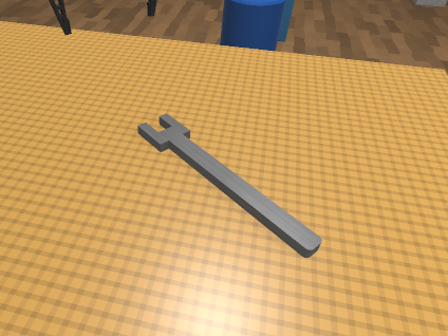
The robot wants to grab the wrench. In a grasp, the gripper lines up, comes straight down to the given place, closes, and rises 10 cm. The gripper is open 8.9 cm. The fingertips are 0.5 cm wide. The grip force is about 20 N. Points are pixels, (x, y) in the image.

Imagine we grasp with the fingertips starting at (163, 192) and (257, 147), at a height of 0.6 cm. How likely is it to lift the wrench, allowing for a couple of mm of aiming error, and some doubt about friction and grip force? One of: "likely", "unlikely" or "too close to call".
too close to call
